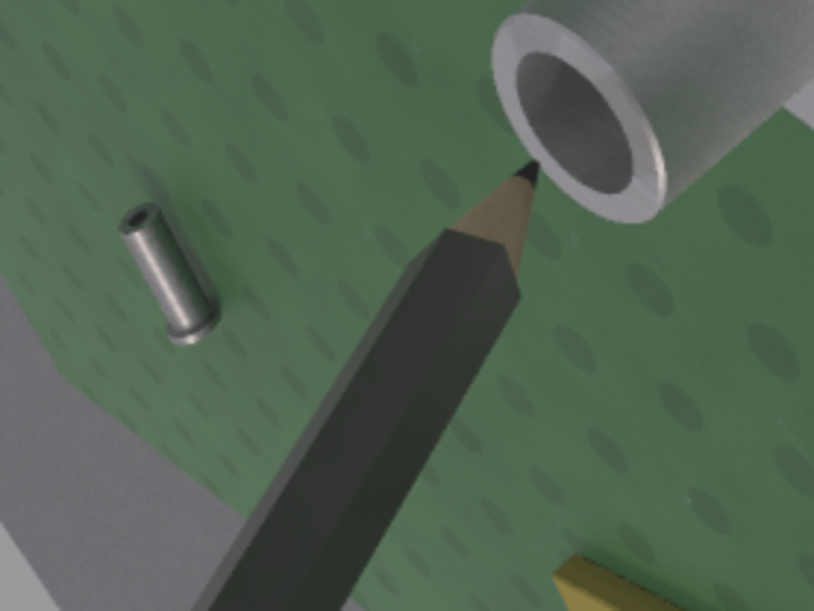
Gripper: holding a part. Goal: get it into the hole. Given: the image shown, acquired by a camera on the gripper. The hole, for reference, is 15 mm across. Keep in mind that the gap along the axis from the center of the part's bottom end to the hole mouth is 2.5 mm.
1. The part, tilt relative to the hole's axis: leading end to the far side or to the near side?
far side
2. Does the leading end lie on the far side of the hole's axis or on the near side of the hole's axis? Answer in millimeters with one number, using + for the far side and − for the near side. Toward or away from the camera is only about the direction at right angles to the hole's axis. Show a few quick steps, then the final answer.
Leading end at (534, 164), hole at (573, 124)
Gap along the axis ≈ 2.5 mm
Pushed straight in, it lands at (555, 146)
Its miss has a component of 27.4 px to the far side
Scale that way ≈ 5.07 px/mm
Offset = 27.4 / 5.07 = 5.4 mm
Answer: 5.4
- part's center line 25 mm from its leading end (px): (437, 325)
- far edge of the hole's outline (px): (545, 149)
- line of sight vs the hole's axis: 66°
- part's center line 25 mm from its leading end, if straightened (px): (325, 345)
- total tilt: 35°
